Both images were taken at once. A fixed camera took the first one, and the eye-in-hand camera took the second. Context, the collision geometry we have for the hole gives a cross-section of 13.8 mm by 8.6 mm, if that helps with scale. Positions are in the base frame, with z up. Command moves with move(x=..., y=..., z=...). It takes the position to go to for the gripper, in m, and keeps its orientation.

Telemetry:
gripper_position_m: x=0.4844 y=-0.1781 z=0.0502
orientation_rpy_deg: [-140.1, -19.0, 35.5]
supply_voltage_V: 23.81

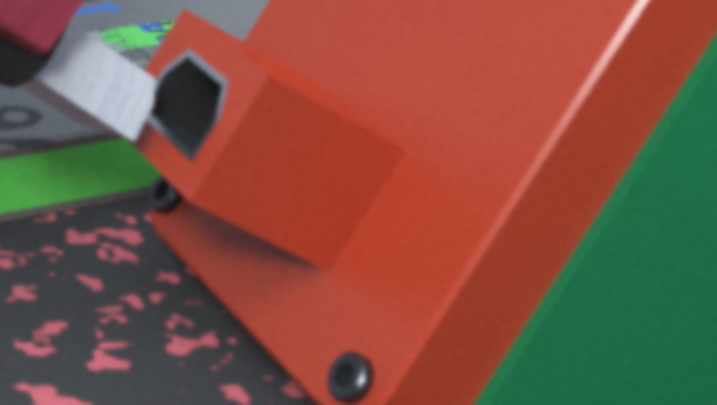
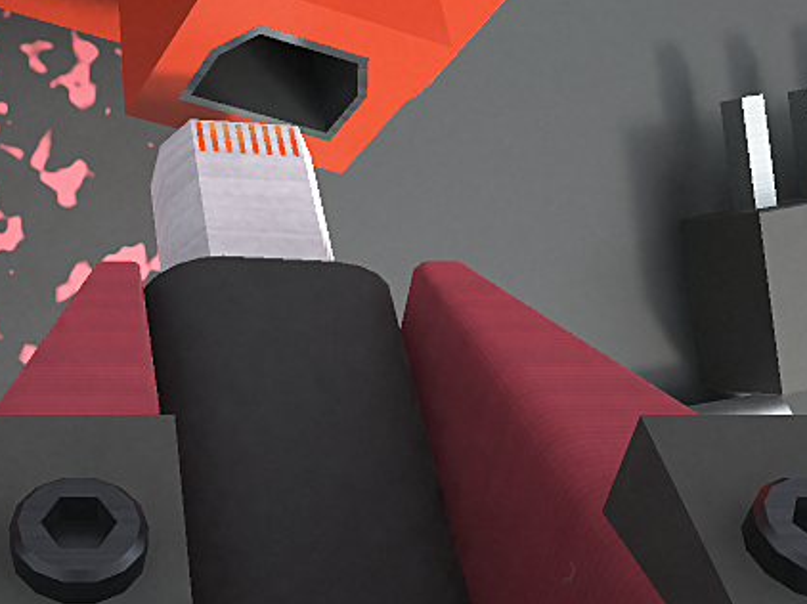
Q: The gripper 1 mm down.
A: move(x=0.4844, y=-0.1781, z=0.0492)
